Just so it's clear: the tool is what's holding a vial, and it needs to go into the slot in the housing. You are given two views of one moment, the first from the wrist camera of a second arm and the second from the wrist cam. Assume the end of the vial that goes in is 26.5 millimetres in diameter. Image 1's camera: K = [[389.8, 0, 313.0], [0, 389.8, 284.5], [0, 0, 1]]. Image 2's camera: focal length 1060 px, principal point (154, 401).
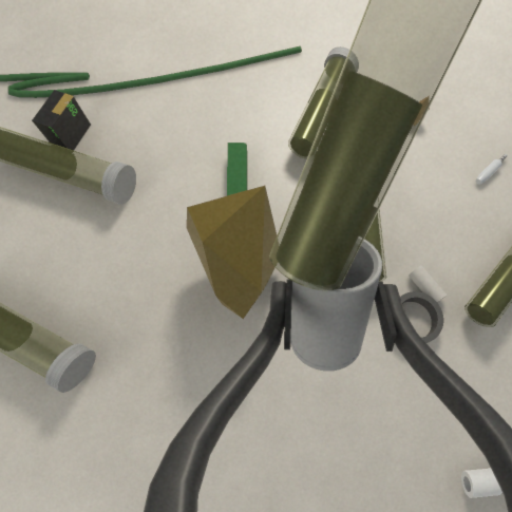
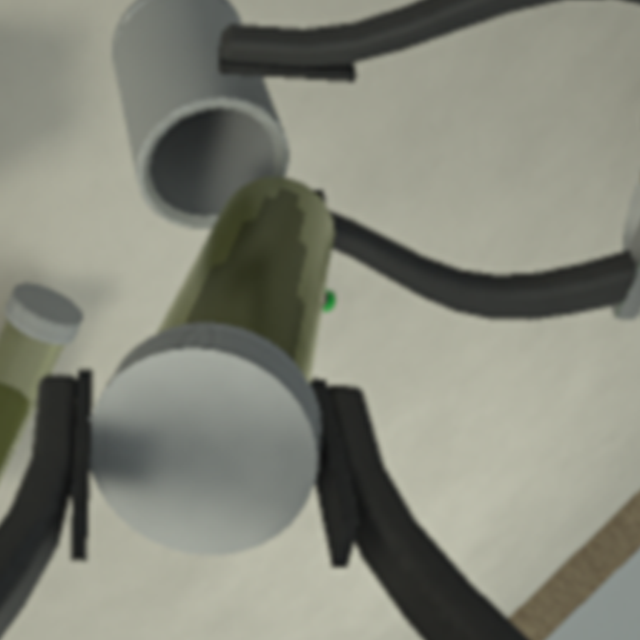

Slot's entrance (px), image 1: (337, 259)
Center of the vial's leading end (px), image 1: (305, 271)
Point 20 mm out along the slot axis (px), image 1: (343, 216)
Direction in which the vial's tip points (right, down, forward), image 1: [-0.38, 0.83, 0.40]
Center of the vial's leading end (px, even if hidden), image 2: (275, 233)
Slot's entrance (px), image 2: (213, 168)
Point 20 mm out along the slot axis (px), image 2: (229, 223)
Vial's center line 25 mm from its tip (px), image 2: (263, 266)
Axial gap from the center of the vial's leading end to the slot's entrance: 7 mm
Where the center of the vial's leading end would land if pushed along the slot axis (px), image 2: (268, 213)
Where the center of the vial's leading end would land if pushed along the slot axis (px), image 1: (304, 285)
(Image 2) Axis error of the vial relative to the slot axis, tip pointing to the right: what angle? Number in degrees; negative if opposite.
11
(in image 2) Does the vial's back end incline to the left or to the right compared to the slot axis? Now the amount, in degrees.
11° left
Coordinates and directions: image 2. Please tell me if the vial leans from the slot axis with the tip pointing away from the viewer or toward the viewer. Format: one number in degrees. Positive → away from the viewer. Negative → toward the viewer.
26
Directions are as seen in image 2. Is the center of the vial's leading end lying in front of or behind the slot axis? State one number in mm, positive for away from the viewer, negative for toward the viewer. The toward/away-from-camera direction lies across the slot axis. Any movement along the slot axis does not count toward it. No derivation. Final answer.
17
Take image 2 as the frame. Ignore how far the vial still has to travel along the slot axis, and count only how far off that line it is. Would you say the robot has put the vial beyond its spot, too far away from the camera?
Yes
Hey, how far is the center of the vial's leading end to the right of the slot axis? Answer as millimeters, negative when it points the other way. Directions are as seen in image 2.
9
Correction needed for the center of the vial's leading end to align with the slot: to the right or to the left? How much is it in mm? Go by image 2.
9 mm left
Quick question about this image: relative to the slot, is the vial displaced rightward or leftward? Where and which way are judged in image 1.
It's displaced leftward.
